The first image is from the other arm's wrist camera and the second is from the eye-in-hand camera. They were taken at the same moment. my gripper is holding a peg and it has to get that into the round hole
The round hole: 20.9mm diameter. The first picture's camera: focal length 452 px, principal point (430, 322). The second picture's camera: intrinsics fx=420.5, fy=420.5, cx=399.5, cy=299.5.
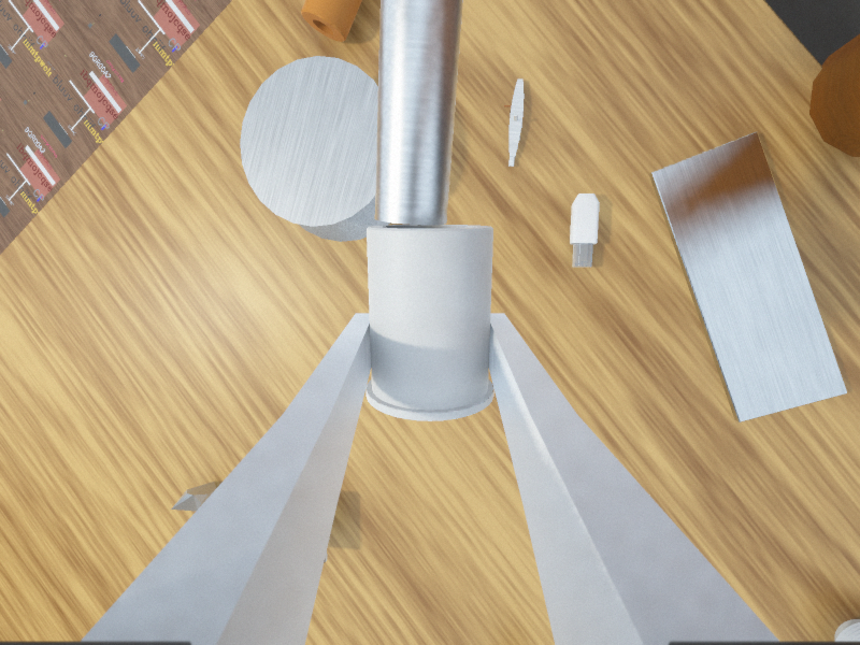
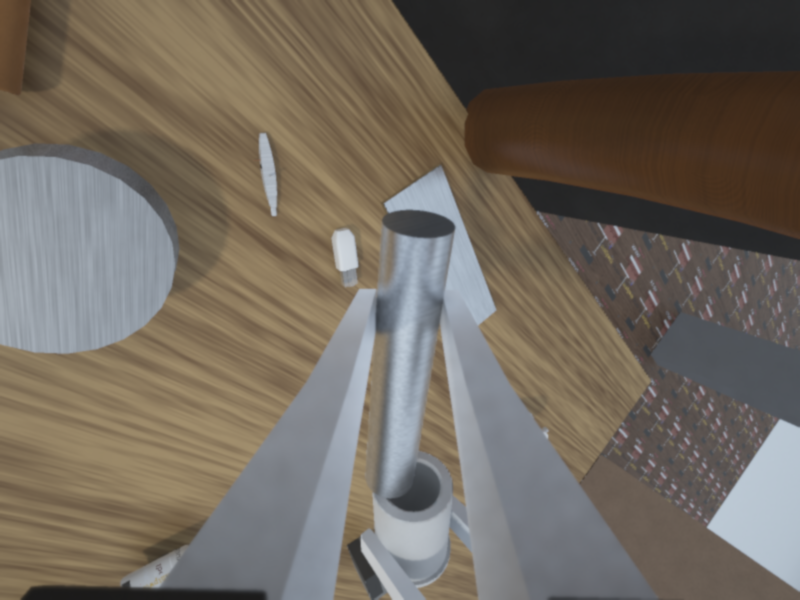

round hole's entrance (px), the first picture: (430, 226)
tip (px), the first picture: (410, 220)
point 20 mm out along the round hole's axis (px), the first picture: (430, 137)
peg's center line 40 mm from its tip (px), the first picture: (419, 43)
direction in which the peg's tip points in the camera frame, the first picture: [-0.06, 0.95, 0.30]
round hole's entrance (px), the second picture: (412, 483)
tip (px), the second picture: (389, 475)
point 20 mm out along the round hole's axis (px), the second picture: (413, 448)
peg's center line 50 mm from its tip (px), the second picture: (400, 377)
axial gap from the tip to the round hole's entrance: 1.1 mm
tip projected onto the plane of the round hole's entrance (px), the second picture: (389, 477)
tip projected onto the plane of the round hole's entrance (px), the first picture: (410, 225)
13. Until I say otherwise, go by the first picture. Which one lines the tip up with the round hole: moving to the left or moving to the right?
right
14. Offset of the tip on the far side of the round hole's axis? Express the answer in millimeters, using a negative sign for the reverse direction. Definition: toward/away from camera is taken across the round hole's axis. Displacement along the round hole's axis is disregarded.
7.7
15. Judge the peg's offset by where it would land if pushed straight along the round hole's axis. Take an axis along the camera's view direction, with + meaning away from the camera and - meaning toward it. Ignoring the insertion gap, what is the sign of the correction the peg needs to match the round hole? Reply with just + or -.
-
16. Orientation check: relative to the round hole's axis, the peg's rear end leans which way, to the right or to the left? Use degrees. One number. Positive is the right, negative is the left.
4
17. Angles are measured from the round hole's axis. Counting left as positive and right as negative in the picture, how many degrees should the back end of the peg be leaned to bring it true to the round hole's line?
4°
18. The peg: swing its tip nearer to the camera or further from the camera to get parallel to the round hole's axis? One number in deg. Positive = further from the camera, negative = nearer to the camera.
-4
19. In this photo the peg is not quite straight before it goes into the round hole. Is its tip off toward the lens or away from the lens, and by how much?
Away from the lens, 4°
